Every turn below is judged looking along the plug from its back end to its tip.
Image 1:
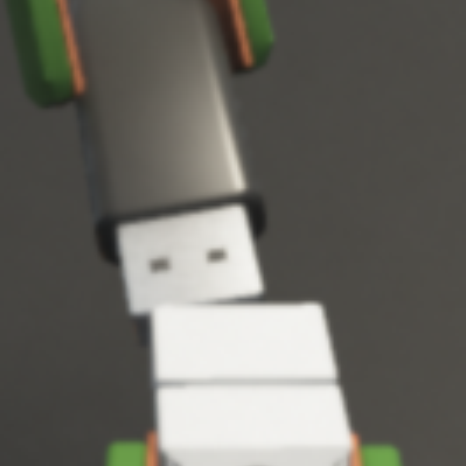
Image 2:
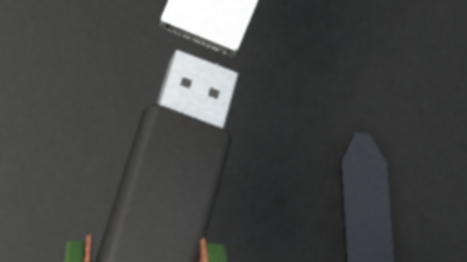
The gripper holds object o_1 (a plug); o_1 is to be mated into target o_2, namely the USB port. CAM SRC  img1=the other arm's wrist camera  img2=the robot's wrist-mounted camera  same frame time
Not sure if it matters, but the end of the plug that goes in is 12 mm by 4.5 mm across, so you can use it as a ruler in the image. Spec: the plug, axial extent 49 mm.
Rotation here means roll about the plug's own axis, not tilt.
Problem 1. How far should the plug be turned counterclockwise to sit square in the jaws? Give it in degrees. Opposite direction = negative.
13
